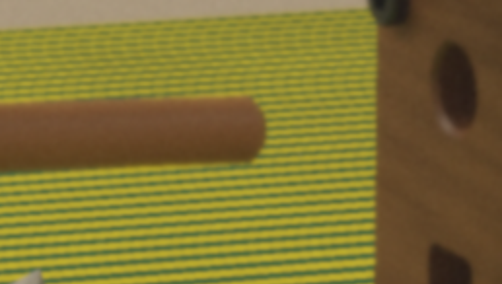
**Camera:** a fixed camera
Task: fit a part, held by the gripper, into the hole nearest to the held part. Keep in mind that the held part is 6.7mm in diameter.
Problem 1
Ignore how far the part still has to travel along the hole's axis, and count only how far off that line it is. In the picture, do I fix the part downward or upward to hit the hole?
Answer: Fix it upward in the picture.
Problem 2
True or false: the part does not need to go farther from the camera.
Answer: True
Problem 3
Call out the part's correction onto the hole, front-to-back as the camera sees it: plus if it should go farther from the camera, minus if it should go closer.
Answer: -0.7 mm
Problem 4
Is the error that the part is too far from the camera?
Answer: Yes
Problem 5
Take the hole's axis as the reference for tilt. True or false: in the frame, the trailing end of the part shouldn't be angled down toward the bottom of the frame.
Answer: False
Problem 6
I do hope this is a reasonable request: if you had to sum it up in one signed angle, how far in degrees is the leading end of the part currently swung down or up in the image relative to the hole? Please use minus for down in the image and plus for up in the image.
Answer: -4°
